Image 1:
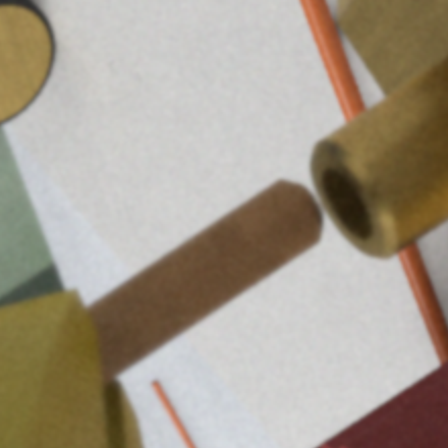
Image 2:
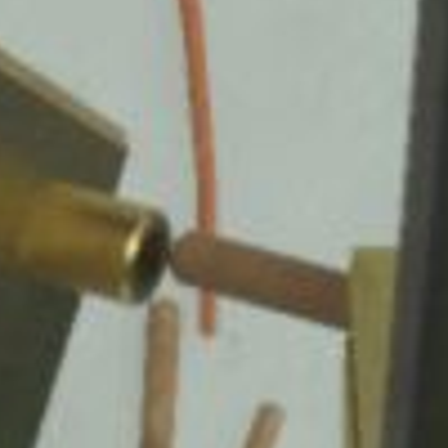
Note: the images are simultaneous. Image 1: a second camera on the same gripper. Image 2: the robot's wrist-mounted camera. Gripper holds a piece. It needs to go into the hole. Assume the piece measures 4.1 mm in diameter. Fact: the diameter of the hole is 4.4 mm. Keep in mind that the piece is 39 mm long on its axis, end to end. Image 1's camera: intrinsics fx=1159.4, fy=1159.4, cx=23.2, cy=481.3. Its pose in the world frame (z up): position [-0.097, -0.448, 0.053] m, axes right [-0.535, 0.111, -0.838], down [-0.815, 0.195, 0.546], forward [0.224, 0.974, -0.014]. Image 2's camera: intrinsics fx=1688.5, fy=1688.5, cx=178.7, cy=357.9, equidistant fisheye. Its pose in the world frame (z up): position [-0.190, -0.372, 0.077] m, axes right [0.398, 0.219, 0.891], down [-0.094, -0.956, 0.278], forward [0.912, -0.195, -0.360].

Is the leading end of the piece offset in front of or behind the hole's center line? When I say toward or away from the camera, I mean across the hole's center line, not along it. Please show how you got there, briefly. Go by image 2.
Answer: Image 2: leading end at (176, 253), hole at (150, 259)
Image 1: leading end at (309, 204), hole at (346, 204)
Let g be the gap along the axis, d the offset away from image 2's camera, and s the offset downward in image 2
s ≈ -0.9 mm
In image 2 it looks 1.7 mm out along the axis: 0.92 g + 0.39 d = 1.7
In image 1 it looks -1.1 mm across the axis (down is positive): -0.99 d - 0.12 s = -1.1
Solving: g = 1.3 mm, d = 1.2 mm
So: Behind

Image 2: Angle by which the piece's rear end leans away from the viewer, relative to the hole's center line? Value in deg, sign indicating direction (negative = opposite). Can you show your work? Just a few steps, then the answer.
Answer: If it were straight, the piece would be seen about 68° from end-on
It's seen about 67° from end-on
Its rear end leans 68 - 67 = 1° toward the viewer, so its leading end points away from the viewer
So: -1
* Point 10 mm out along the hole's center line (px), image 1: (190, 306)
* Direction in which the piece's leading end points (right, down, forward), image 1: [0.83, -0.55, 0.01]
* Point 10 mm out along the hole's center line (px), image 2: (278, 296)
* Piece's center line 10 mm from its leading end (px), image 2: (303, 290)
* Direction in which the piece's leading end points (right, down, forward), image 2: [-0.89, -0.28, 0.37]
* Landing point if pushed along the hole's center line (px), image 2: (160, 249)
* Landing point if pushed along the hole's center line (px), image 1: (329, 191)

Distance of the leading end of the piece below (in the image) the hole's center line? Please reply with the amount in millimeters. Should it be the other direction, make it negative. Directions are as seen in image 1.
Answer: -1.1

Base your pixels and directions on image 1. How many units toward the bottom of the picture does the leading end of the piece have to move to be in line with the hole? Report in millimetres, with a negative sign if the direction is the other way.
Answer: +1.1
